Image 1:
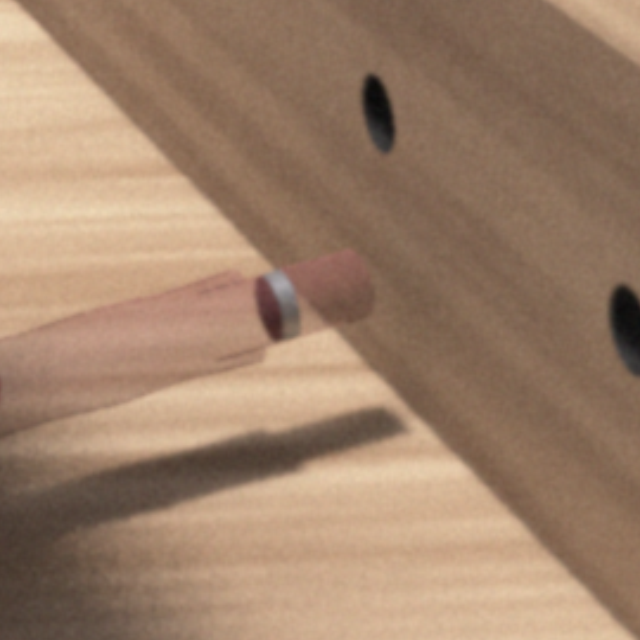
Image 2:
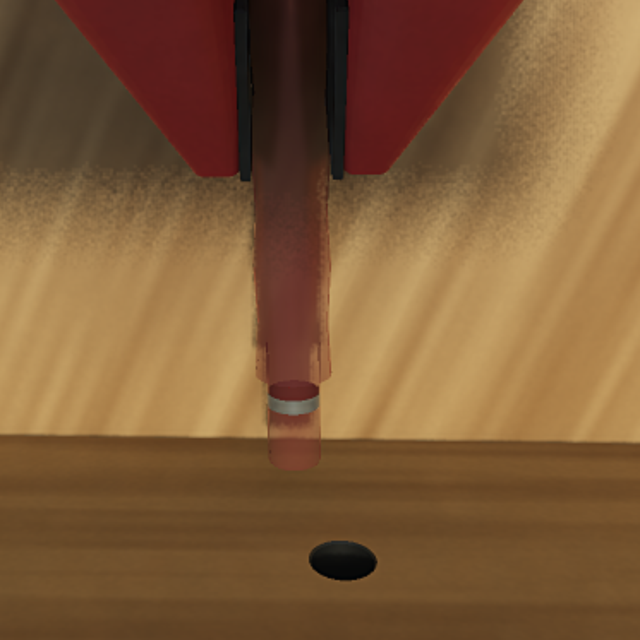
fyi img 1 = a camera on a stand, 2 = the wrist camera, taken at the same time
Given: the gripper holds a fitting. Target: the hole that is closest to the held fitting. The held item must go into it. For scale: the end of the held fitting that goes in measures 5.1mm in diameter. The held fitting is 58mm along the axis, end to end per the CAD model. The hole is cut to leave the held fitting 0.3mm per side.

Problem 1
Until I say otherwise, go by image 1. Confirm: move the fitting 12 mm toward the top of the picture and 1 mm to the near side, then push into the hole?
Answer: Not yet. Swing the fitting's back end 3° toward the top of the picture, pivoting on its tip. Then make that move, and push it straight in.
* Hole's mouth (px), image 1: [378, 113]
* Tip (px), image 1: [359, 283]
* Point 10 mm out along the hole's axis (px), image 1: [249, 140]
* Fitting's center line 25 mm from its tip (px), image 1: [31, 378]
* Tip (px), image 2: [294, 459]
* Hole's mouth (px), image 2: [342, 560]
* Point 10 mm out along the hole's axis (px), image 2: [346, 458]
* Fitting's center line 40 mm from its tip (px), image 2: [289, 49]
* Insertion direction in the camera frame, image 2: [-0.01, 0.97, 0.25]
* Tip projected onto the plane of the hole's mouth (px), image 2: [293, 493]
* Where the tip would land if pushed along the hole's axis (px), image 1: [406, 272]
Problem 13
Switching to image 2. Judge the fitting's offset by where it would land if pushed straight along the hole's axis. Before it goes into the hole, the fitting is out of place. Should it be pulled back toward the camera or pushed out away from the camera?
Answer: Pulled back
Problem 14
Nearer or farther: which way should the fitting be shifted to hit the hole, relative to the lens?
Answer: Nearer
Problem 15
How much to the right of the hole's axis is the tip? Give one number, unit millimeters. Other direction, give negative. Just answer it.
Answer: -5
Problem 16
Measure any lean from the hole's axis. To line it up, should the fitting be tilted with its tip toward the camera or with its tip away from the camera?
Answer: Tilt it 2° with its tip away from the camera.
